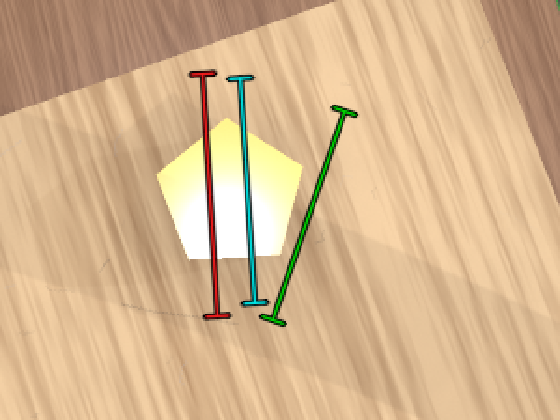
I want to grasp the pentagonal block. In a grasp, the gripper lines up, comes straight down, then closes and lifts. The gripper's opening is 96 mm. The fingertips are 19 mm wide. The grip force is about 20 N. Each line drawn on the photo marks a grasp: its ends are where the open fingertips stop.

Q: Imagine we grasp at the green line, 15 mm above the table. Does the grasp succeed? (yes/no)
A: no
